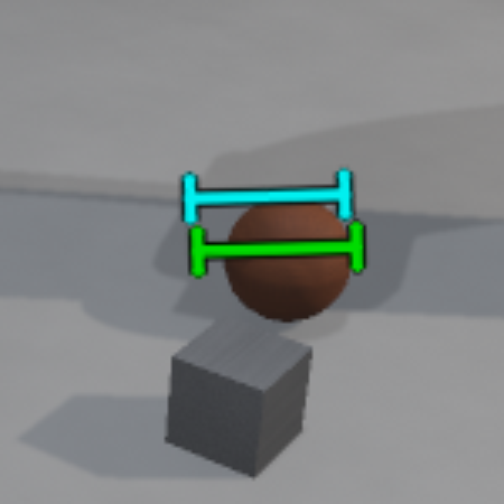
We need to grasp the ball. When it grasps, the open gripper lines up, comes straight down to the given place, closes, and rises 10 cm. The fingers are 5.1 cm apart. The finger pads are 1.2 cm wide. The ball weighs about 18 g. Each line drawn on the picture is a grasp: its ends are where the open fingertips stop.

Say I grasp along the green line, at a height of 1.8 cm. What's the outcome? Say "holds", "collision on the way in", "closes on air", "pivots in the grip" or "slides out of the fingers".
holds
